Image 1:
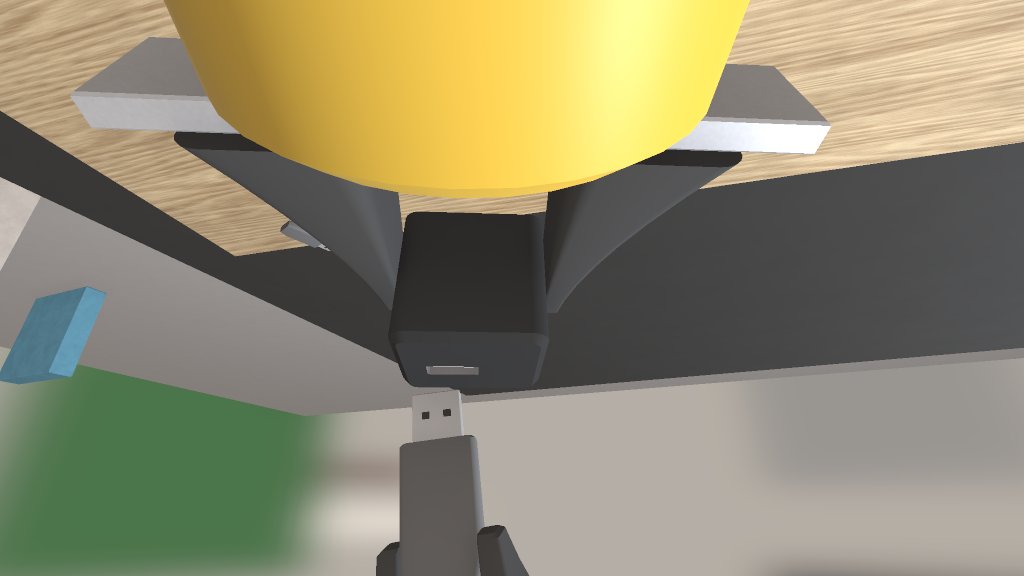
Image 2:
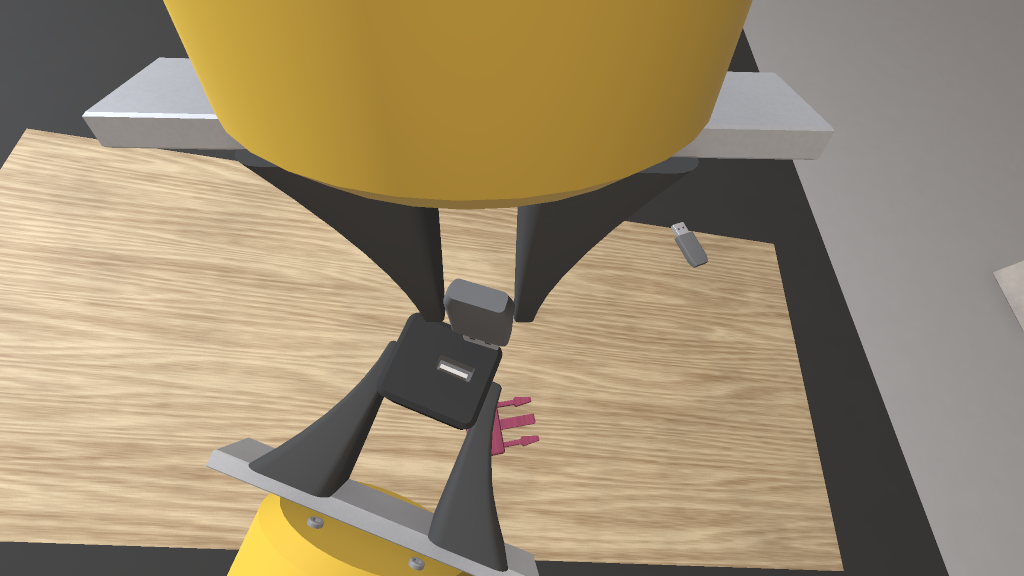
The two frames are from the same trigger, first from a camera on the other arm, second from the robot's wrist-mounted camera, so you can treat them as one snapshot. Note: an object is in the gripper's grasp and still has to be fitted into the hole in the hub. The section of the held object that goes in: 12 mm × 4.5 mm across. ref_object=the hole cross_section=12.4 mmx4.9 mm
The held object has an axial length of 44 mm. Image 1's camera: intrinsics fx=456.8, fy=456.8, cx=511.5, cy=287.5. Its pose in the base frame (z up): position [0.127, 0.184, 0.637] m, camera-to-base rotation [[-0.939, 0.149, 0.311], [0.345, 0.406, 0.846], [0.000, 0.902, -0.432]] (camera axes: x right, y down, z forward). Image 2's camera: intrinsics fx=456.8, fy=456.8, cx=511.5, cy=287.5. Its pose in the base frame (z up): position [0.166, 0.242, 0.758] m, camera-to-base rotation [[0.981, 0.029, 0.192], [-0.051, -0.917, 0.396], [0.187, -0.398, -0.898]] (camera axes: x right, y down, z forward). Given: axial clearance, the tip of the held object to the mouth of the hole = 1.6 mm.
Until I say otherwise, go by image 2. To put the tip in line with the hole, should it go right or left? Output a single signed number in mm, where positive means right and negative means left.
-9
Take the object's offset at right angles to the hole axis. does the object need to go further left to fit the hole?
yes
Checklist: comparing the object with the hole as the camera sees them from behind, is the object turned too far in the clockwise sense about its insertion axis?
No
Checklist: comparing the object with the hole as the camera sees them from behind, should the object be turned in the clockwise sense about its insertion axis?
Yes
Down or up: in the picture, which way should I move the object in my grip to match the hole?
down
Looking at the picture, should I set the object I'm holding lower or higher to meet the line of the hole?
lower
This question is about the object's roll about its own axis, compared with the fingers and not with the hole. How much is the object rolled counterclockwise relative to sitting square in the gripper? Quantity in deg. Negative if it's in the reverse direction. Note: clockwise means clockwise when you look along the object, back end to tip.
-17
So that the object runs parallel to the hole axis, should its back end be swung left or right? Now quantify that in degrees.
6° right
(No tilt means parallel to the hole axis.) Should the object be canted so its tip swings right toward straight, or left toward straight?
Left
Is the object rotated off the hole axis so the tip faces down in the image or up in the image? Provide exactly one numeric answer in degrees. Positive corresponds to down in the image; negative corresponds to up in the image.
3
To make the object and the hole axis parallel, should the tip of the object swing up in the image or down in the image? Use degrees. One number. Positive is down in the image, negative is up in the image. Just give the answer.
-3
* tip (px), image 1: [436, 394]
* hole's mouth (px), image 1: [453, 370]
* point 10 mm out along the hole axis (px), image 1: [450, 412]
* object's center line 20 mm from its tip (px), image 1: [440, 476]
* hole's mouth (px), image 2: [454, 368]
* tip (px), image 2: [482, 339]
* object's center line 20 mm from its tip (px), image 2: [481, 322]
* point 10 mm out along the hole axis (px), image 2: [455, 364]
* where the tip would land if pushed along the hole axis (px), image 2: [482, 339]
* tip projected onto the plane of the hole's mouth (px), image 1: [437, 388]
